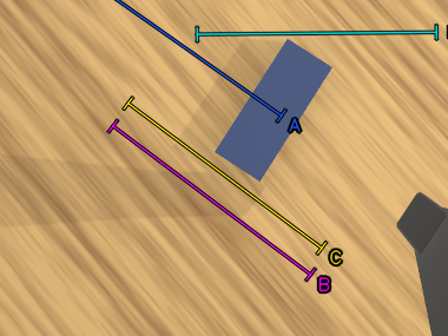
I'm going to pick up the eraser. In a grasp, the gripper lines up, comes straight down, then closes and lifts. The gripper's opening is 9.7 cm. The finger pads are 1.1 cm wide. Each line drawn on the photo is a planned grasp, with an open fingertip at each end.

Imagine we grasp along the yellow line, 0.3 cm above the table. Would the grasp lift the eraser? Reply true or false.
false
